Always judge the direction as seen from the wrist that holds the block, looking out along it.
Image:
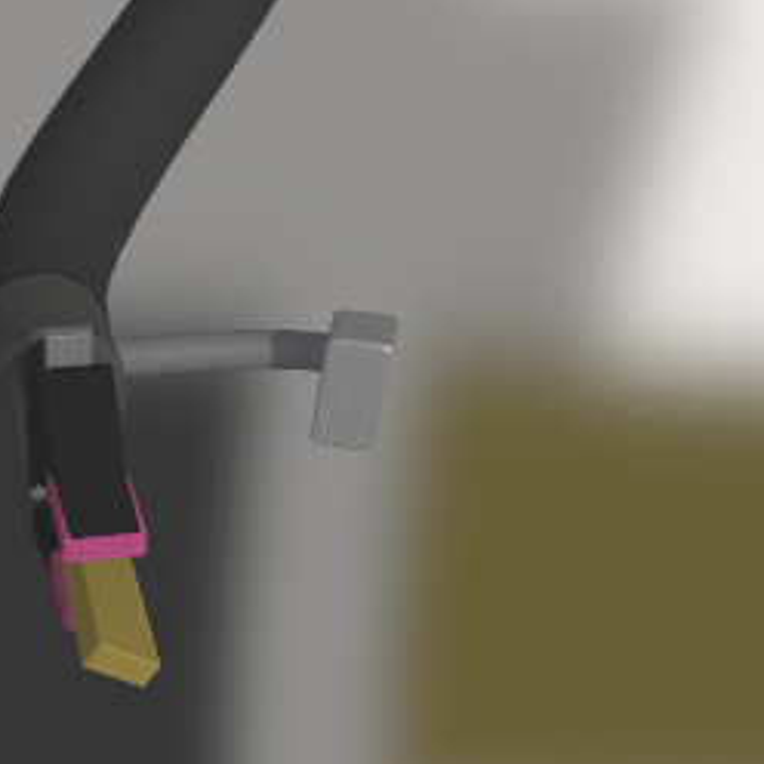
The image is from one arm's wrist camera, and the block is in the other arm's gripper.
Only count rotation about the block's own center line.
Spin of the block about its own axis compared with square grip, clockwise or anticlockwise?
anticlockwise
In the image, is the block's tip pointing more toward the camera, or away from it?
toward
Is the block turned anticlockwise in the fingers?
yes
